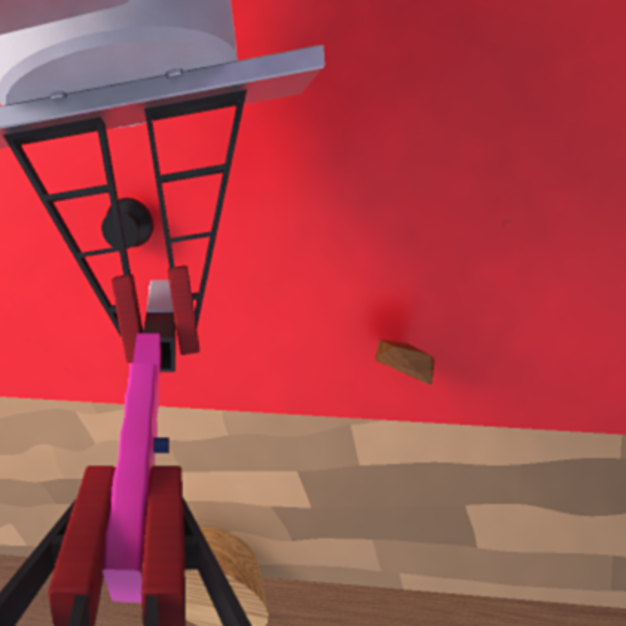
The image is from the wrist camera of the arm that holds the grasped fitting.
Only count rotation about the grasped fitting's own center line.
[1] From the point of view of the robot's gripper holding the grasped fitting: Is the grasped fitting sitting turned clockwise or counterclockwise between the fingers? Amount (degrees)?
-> 0 deg
